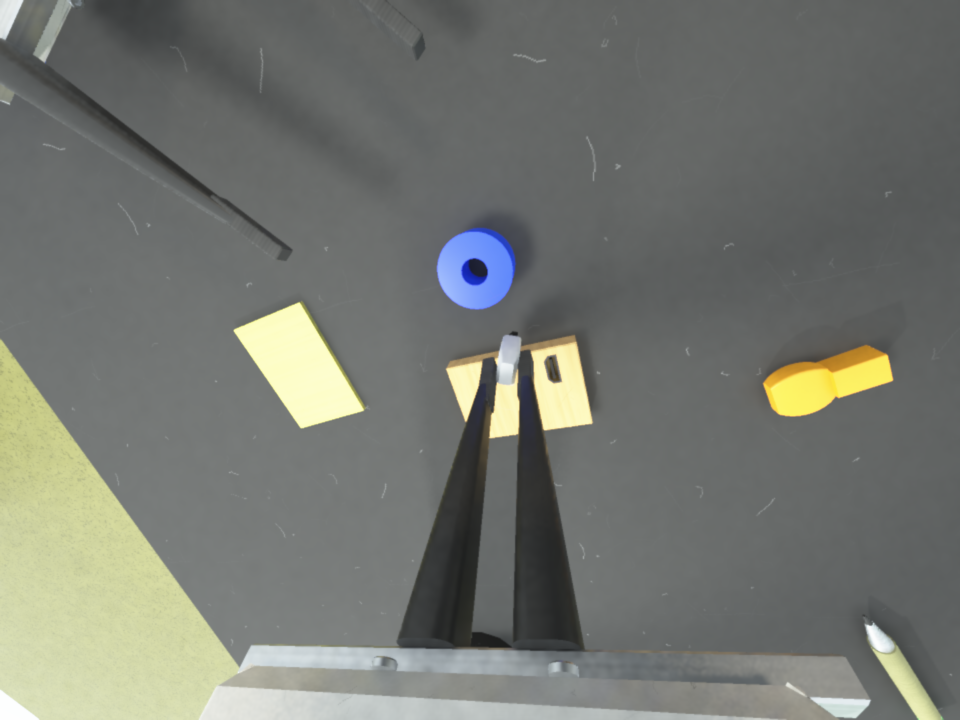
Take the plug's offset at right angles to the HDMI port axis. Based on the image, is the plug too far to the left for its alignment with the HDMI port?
Yes

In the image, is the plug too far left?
Yes

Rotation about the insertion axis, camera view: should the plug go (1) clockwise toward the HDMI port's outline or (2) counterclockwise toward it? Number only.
2

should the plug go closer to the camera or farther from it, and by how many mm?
farther from the camera, 14.9 mm

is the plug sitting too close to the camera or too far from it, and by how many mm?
too close to the camera, 14.9 mm

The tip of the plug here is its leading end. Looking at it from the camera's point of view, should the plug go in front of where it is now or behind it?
behind
